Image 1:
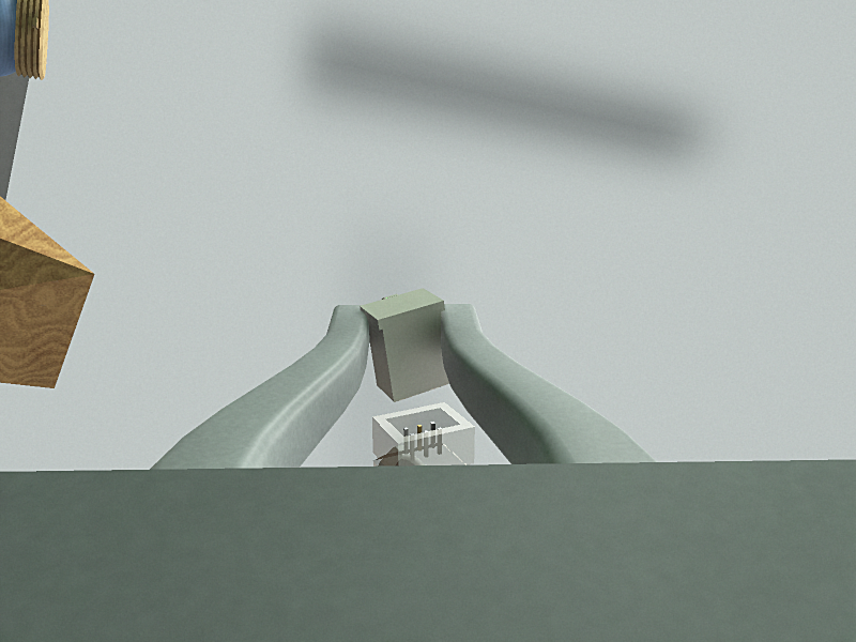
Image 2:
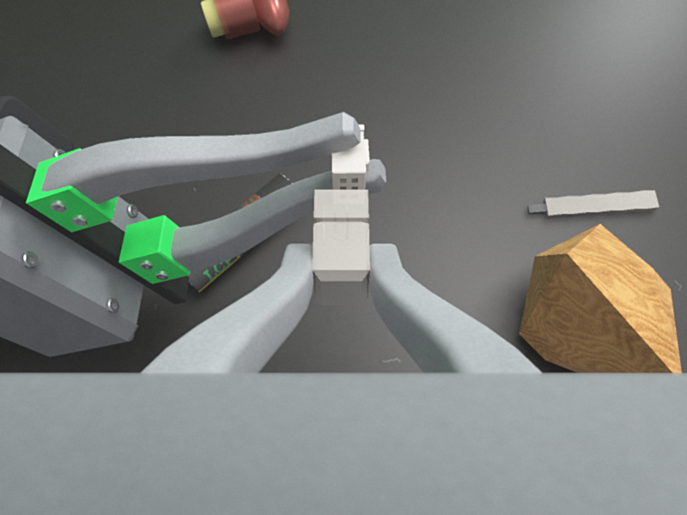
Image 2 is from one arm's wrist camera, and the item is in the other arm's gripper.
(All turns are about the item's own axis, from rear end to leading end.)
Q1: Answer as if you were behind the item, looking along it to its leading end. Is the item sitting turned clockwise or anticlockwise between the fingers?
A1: anticlockwise
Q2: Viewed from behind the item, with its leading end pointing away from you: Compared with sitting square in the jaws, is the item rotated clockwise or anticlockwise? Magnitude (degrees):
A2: anticlockwise, 24°
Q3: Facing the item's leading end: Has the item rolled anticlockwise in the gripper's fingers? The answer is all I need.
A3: no
